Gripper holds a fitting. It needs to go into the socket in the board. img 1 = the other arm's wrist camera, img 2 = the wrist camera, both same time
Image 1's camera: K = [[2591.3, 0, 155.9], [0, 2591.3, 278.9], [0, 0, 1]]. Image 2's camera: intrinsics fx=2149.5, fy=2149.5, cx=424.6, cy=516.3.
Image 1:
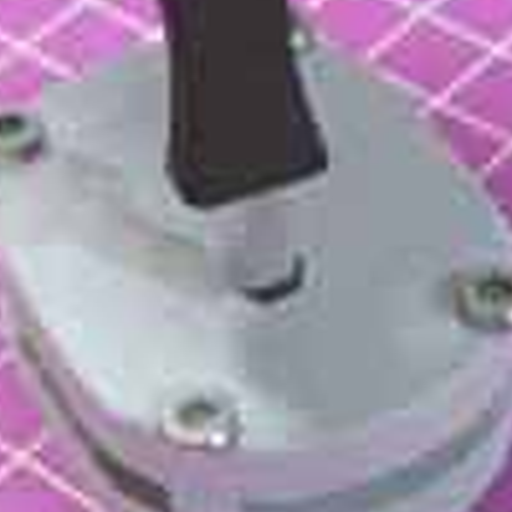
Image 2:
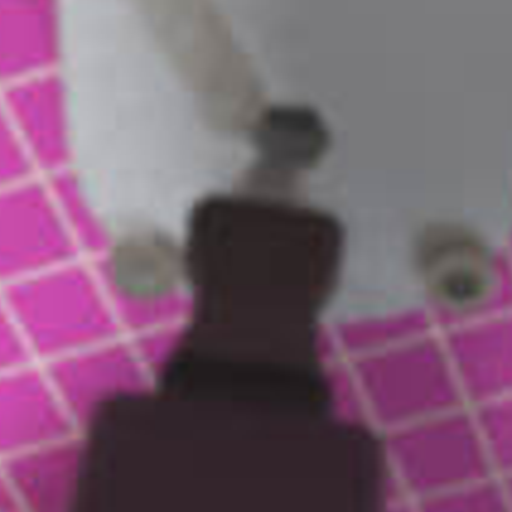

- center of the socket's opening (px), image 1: [266, 274]
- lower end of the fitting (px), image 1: [262, 265]
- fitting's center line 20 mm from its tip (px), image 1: [229, 40]
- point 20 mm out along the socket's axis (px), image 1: [249, 72]
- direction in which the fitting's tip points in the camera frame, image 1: [0.14, 0.75, 0.65]
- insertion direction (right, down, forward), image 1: [0.09, 0.69, 0.72]
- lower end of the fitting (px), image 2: [272, 189]
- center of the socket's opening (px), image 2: [290, 137]
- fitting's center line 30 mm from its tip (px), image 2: [243, 404]
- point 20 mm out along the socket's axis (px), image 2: [277, 293]
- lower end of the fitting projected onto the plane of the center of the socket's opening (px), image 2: [274, 163]
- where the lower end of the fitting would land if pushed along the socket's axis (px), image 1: [265, 299]
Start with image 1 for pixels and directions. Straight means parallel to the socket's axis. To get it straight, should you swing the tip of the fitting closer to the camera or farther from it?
farther
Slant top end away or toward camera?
toward
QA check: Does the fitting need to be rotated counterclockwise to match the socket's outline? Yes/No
Yes
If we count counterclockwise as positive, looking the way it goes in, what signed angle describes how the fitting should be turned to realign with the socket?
7°
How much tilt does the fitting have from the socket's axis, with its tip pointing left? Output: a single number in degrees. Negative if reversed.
-3
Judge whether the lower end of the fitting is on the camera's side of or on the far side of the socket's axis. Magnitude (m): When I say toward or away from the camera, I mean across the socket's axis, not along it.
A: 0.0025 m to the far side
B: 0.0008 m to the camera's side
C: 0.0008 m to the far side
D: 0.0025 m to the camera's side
D
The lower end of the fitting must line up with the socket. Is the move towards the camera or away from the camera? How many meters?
away, 0.0025 m
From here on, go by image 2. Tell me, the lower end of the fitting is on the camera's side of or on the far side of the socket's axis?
far side
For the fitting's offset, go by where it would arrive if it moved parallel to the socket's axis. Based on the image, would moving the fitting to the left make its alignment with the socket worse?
Yes
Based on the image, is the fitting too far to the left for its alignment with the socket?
Yes
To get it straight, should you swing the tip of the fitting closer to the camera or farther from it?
closer
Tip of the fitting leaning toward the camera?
No
